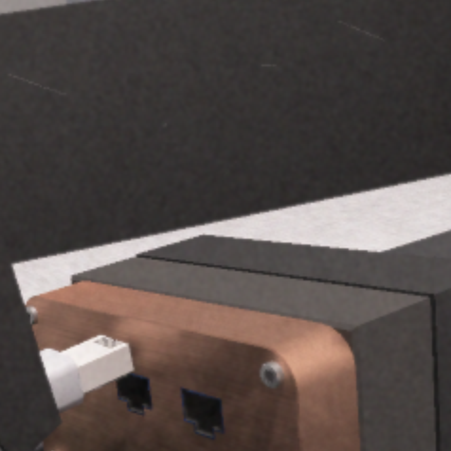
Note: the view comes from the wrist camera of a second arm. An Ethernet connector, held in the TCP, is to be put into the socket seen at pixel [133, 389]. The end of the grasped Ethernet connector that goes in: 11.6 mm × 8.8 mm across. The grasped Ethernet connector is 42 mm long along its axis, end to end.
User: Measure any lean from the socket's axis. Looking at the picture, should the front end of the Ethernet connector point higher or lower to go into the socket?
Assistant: lower
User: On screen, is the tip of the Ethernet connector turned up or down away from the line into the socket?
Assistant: up
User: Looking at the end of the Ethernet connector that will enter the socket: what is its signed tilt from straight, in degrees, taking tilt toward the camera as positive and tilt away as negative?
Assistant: 6°
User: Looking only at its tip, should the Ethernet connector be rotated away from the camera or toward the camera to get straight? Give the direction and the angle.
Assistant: Away from the camera, 6°
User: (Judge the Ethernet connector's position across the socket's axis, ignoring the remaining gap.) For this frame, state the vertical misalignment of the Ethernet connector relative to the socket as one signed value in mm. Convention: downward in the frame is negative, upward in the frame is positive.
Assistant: +9.6 mm
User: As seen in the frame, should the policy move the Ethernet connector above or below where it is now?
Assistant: Below
